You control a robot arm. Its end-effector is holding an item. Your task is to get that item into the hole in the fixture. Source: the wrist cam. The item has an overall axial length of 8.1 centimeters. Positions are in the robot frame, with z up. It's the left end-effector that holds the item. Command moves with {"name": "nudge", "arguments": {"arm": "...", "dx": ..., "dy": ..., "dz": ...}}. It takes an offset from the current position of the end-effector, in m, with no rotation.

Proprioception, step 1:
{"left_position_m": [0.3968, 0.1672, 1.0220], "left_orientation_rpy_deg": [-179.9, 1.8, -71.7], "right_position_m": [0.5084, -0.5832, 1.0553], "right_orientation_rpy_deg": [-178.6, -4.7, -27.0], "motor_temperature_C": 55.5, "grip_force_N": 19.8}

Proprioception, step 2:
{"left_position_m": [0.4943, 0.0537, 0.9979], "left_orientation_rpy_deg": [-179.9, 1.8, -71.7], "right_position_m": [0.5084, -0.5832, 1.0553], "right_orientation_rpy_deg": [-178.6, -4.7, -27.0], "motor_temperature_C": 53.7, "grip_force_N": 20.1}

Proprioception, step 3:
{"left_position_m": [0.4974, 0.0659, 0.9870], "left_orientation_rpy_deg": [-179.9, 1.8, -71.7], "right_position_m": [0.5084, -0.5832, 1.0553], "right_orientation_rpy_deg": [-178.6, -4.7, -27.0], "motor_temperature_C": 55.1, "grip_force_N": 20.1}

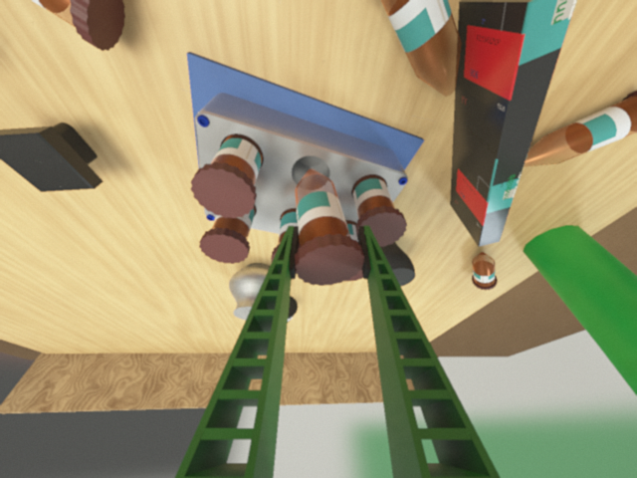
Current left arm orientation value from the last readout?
[-179.9, 1.8, -71.7]
